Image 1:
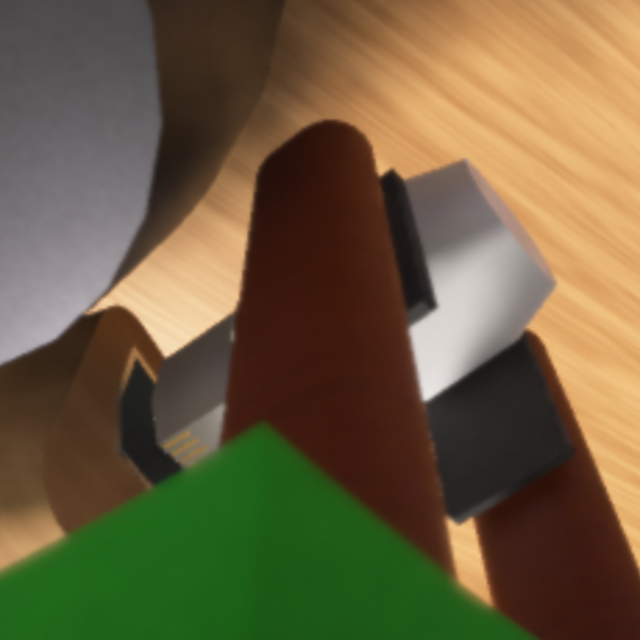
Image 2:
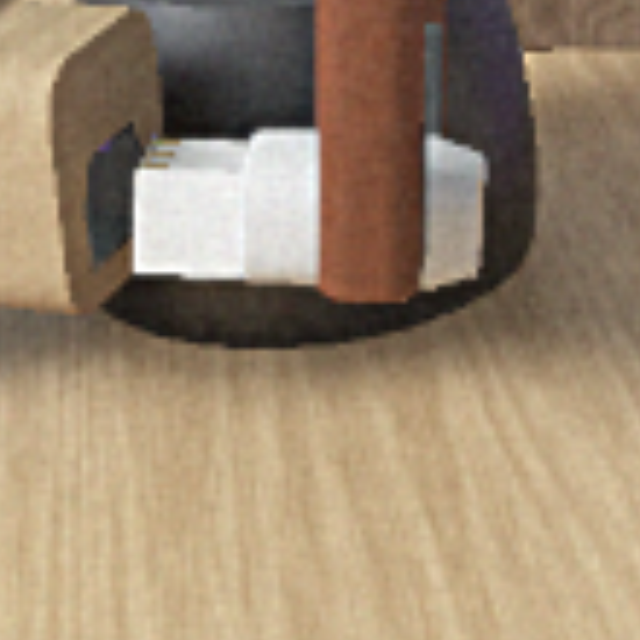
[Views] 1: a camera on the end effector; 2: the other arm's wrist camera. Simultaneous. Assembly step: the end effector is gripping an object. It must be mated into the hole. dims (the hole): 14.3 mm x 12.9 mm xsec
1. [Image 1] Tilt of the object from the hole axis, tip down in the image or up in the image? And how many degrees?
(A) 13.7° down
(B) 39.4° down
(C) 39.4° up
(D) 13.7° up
A
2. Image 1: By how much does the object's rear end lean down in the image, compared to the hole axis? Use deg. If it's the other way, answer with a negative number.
-13.7
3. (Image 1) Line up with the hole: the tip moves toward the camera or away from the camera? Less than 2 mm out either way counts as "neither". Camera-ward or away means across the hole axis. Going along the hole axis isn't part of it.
neither
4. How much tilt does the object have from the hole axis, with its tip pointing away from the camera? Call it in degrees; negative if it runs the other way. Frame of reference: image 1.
5.7
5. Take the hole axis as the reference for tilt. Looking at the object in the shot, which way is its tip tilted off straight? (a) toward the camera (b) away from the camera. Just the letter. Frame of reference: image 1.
b
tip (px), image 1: x=196, y=434
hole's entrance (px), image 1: x=157, y=437
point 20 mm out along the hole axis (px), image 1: x=322, y=388
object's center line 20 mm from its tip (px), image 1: x=340, y=342
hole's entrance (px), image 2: x=116, y=193
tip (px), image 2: x=144, y=201
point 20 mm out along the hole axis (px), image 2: x=266, y=206
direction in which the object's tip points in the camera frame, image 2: [-1.00, -0.04, 0.01]
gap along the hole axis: 4 mm
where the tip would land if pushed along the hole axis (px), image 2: x=112, y=198
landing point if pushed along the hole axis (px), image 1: x=162, y=444
